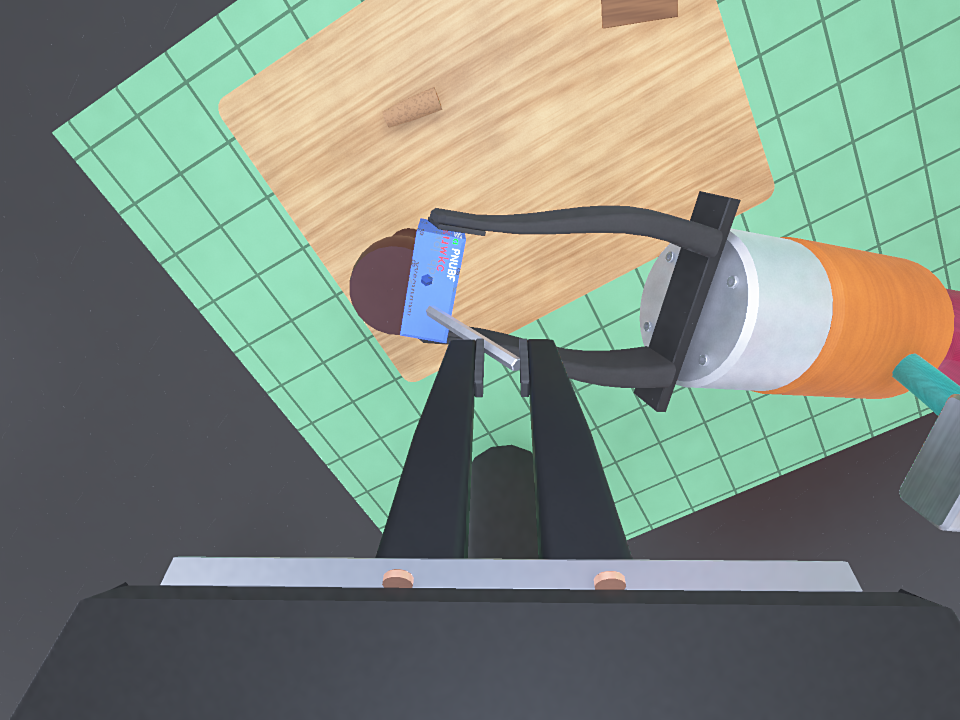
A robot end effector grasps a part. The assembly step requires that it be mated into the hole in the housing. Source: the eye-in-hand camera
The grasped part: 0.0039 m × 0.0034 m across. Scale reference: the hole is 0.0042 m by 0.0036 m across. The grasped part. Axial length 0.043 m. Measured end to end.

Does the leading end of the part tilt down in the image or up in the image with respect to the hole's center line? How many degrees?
6° up

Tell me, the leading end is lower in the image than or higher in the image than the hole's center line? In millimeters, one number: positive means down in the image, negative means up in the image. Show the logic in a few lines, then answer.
Leading end at (430, 310), hole at (426, 280)
Gap along the axis ≈ 11.1 mm
Pushed straight in, it lands at (431, 300)
Its miss has a component of 20.8 px down in the image
Scale that way ≈ 2.95 px/mm
Offset = 20.8 / 2.95 = 7.1 mm
Answer: +7.1

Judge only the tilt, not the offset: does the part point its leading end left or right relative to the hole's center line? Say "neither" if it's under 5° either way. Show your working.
Leading end at (430, 310)
30 mm back along its center line: (487, 346)
If it were straight, that would be at (427, 342)
The difference has a component of 60.3 px right
At about 3.67 px/mm, that's 60.3 / 3.67 = 16.4 mm
Its rear end leans asin(16.4 / 30) = 33° that way, so its leading end points left
Answer: Left

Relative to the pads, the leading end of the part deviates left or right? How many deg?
38° left

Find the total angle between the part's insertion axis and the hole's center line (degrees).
34
